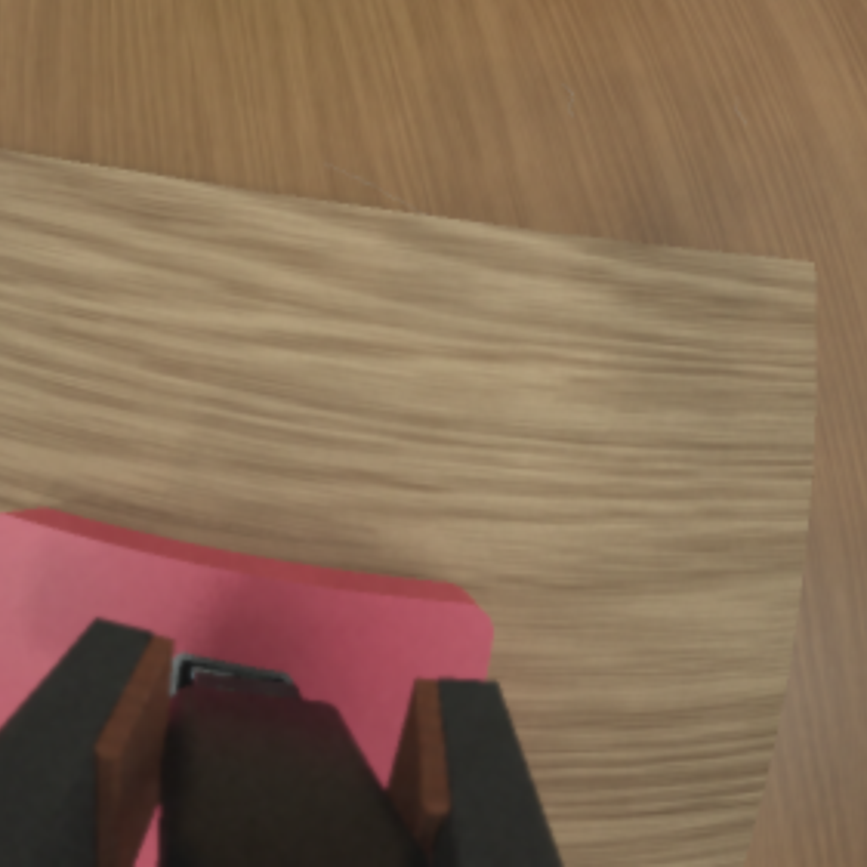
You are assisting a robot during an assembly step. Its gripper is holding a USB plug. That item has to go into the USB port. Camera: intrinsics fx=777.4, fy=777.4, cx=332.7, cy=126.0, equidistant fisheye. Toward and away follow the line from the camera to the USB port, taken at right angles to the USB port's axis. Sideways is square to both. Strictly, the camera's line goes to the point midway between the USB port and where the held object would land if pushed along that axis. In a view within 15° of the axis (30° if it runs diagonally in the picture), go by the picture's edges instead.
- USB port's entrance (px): [230, 688]
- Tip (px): [243, 693]
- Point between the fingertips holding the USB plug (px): [280, 743]
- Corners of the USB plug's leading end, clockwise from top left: [194, 669], [297, 683], [291, 715], [189, 702]
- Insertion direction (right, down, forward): [0.00, 0.41, 0.91]
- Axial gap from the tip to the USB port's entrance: 1.3 mm
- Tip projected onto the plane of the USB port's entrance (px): [244, 690]
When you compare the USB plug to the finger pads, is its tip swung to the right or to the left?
Left
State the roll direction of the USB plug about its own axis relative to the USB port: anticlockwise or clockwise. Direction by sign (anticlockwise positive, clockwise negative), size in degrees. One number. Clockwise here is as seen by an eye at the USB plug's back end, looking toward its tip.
0
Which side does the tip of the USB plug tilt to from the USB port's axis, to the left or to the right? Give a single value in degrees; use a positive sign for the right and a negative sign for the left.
-11
